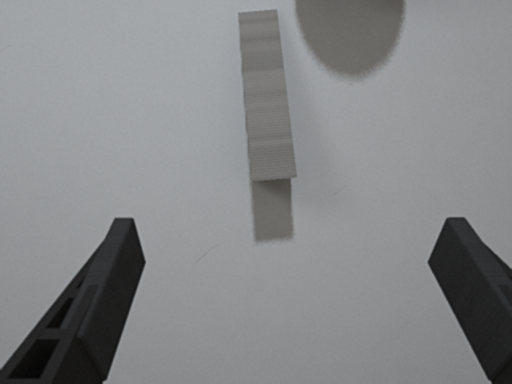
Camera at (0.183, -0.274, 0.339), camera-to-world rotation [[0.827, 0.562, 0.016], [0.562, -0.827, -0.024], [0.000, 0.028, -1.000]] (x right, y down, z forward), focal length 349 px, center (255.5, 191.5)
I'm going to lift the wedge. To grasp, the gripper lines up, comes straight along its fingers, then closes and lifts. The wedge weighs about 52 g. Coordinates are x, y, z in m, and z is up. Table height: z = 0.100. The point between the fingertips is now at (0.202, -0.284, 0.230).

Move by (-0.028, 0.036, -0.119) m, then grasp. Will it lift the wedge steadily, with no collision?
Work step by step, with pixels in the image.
Open fingertips: (195, 139) and (337, 139)
Their height above the table: 0.012 m
Way in: clear.
The fingers overlap it by 0.035 m from their tips.
Width at the pads: 0.027 m
Once gripped, the pads press on it head-on.
Weight: about 52 g
Center of mass: (267, 117)
The pads can hold that.
Answer: Yes.

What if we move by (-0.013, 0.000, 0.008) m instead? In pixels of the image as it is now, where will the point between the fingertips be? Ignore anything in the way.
(253, 220)

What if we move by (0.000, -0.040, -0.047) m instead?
(228, 296)

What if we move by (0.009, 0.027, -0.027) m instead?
(338, 185)

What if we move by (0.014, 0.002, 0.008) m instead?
(333, 264)

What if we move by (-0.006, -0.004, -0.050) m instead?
(262, 221)

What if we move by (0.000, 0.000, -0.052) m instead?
(277, 221)

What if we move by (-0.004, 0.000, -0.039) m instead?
(271, 219)
